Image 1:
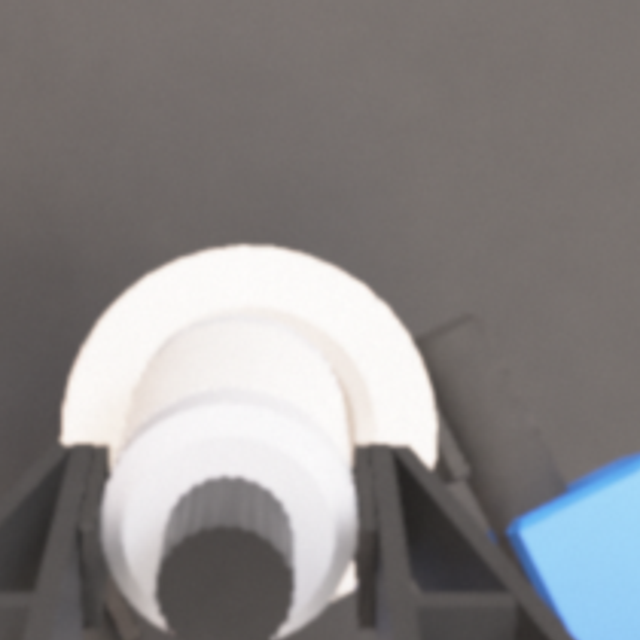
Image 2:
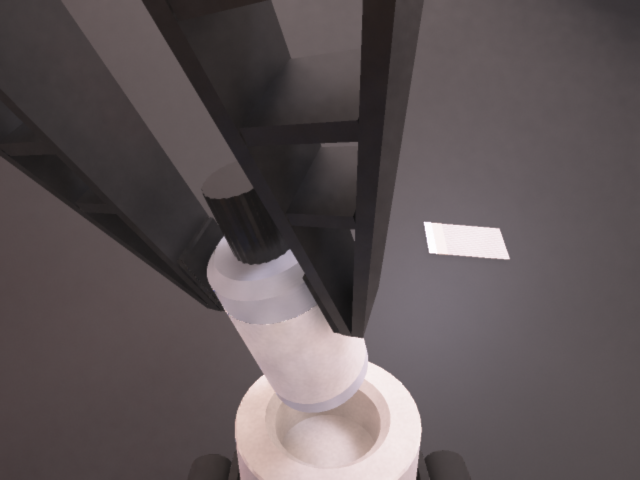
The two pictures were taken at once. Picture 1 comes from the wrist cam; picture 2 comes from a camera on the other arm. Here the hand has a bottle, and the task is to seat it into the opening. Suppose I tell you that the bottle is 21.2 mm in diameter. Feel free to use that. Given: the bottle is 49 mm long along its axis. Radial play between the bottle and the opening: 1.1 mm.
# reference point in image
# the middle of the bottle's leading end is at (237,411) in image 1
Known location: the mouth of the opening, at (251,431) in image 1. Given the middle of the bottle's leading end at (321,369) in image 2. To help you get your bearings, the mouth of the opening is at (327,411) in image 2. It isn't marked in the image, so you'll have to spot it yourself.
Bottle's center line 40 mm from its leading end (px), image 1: (227,550)
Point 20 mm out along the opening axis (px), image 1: (267,417)
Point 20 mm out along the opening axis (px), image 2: (327,336)
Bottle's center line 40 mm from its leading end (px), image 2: (258,225)
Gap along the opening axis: 9.9 mm
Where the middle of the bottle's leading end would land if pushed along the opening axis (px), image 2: (321,404)
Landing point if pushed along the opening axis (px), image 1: (231,418)
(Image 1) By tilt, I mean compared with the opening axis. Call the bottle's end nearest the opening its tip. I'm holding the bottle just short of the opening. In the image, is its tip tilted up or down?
Up
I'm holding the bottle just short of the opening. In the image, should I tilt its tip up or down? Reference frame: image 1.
Down
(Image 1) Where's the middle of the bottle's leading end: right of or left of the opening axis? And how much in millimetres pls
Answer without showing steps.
Left, 2.1 mm
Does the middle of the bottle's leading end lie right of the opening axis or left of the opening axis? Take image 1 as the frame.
Left
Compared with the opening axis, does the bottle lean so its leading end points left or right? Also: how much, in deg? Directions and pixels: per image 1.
Right, 5 deg
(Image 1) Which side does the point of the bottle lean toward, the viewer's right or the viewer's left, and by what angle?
The viewer's right, 5°
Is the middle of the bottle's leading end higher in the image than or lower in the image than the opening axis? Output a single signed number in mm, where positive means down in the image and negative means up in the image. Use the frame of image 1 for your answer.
-1.4
